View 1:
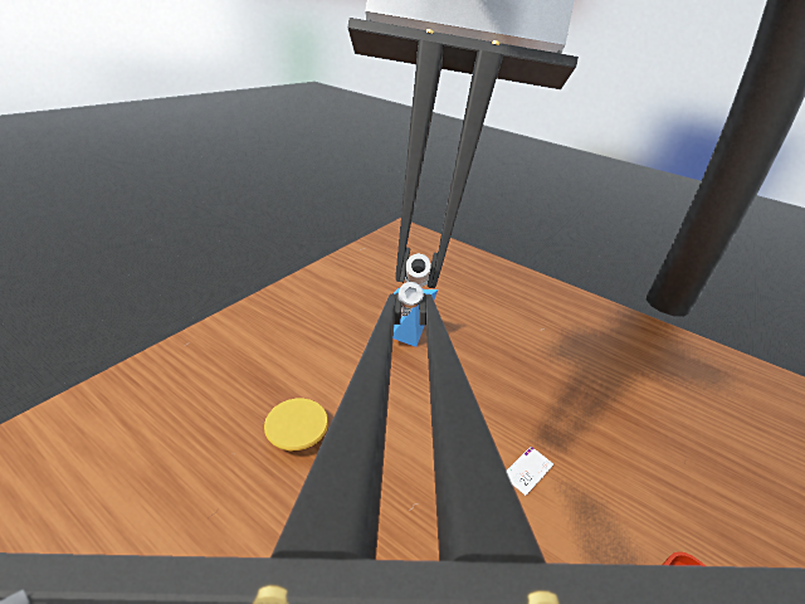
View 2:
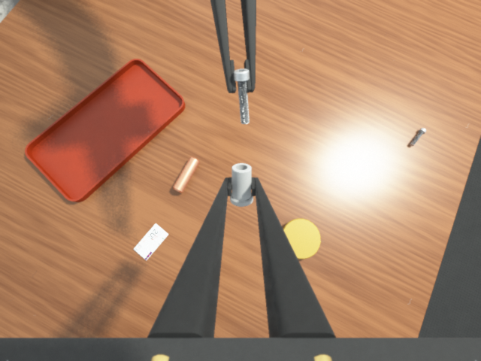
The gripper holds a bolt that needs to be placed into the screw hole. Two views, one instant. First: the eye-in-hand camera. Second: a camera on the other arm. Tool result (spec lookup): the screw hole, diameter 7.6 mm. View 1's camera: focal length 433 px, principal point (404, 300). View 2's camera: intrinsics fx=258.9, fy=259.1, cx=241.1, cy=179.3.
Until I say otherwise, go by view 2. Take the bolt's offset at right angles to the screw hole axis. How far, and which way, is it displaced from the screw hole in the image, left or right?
2.2 mm right
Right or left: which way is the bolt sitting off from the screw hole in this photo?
right
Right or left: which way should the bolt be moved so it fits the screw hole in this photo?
left
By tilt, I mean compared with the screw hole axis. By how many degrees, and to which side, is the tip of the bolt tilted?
4° to the right
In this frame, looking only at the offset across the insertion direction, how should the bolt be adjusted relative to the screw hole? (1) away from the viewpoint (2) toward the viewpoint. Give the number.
2
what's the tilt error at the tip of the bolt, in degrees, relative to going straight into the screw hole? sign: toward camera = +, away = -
-7°
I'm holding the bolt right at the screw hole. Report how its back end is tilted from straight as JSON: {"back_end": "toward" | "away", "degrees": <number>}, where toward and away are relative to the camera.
{"back_end": "toward", "degrees": 7}
